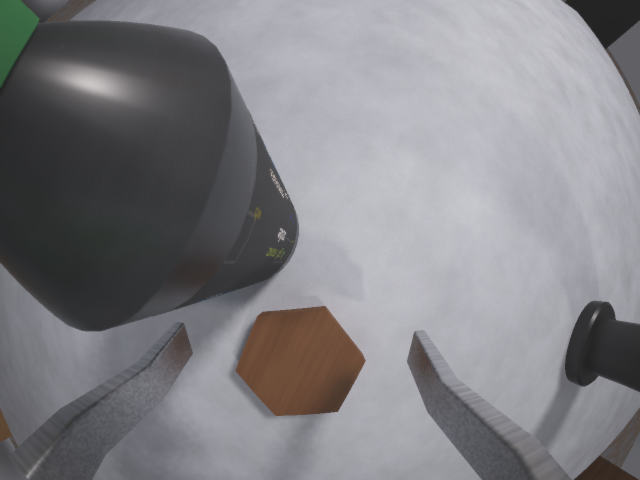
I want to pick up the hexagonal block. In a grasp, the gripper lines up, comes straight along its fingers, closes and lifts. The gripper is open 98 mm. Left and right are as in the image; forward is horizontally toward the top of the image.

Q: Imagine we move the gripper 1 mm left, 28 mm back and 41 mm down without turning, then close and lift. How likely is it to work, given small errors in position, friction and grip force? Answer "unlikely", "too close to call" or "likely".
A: likely

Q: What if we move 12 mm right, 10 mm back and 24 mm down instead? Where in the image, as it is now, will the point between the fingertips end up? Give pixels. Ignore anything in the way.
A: (323, 353)

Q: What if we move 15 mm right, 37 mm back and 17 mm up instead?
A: (332, 444)

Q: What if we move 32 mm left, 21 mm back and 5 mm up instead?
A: (223, 393)

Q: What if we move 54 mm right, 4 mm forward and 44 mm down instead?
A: (393, 316)

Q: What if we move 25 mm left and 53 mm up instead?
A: (175, 409)

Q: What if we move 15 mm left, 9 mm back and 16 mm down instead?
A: (268, 355)

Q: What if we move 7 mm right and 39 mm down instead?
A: (314, 327)
